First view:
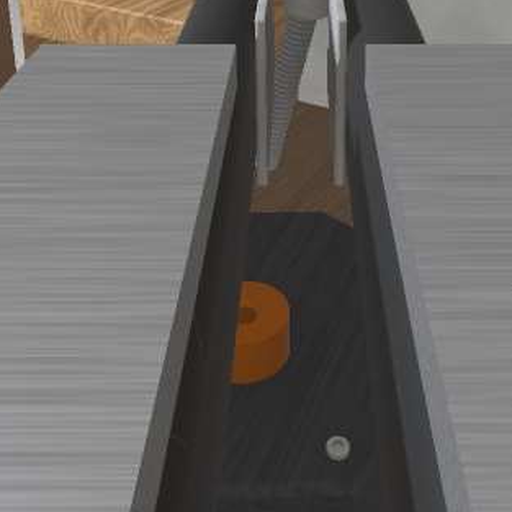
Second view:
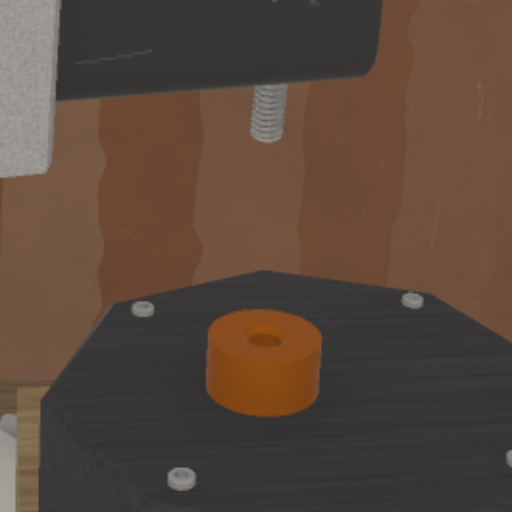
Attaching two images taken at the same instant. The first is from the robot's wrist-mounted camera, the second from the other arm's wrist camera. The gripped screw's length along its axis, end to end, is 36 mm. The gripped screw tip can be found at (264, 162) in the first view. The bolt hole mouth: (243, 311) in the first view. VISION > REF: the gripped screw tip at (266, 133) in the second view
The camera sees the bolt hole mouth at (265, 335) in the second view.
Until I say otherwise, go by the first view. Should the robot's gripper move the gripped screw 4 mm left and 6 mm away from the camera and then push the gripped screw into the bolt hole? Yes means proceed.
No. Swing the gripped screw's tail end 13° left and 7° away from the camera, pivoting on its tip. Then make that move, and slide it straight in.
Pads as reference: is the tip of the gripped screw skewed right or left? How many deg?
Left, 13°
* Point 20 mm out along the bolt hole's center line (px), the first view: (240, 223)
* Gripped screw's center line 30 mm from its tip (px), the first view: (303, 13)
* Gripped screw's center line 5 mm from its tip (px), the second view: (269, 105)
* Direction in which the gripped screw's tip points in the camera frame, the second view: [-0.09, 0.89, 0.45]
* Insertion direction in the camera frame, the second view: [-0.06, 0.97, 0.22]
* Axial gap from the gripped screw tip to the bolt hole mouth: 36 mm
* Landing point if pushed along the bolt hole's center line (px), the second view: (252, 355)
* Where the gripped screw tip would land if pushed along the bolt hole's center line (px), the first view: (266, 329)
